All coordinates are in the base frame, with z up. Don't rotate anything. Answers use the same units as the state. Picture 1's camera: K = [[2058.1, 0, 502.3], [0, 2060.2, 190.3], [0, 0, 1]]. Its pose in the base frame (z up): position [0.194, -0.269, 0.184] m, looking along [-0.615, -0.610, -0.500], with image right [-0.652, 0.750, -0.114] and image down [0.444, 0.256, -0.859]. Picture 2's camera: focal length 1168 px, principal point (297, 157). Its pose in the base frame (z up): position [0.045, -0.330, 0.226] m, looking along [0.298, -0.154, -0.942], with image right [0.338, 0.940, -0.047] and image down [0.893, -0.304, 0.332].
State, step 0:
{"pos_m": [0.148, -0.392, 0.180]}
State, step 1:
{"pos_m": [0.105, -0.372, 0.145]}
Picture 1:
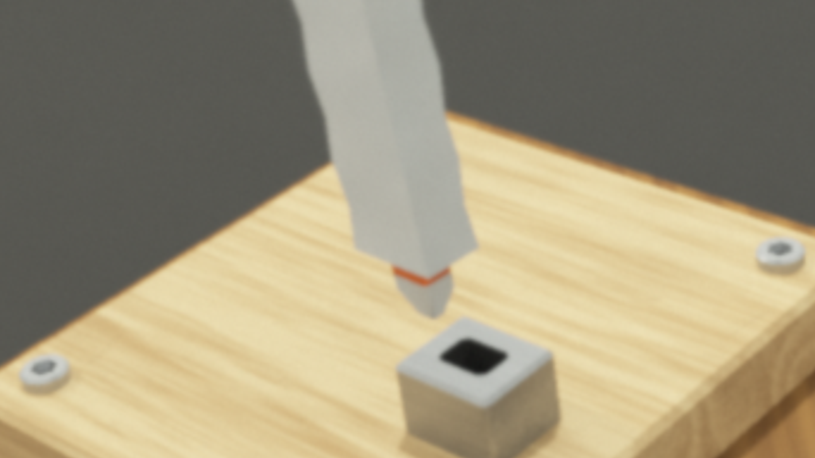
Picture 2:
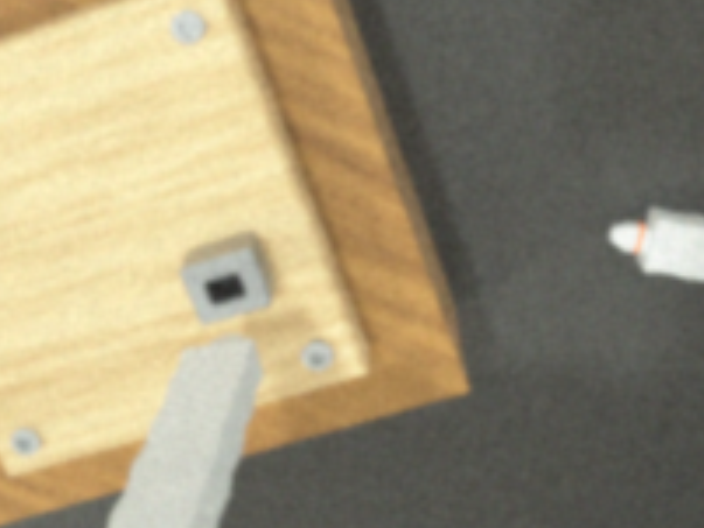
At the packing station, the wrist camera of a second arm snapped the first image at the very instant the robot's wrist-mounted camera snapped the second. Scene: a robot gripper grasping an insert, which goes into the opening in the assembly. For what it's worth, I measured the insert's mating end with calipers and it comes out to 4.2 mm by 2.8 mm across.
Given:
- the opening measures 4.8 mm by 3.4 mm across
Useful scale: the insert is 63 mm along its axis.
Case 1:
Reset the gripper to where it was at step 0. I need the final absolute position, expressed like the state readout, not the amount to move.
[0.148, -0.392, 0.180]
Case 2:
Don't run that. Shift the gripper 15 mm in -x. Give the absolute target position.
[0.090, -0.372, 0.145]
